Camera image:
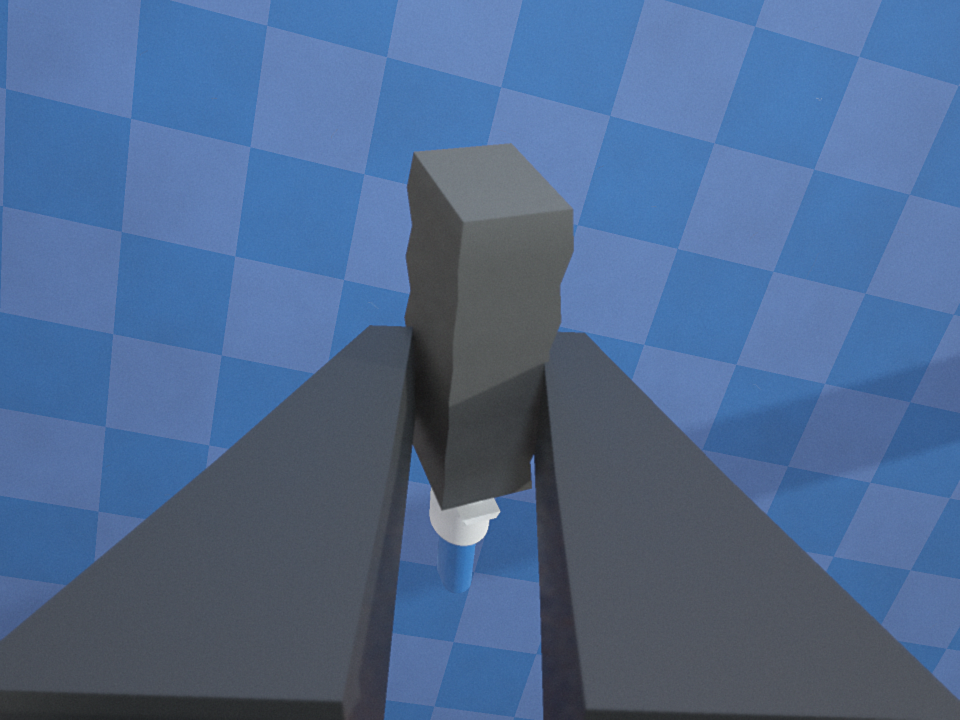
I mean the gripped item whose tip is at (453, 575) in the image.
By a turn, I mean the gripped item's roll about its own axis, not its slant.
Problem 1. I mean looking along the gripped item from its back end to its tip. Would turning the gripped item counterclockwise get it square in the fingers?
no
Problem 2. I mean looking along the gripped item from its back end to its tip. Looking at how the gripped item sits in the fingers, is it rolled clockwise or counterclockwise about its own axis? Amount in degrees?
counterclockwise, 22°
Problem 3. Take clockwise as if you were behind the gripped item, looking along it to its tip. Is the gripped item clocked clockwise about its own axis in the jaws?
no
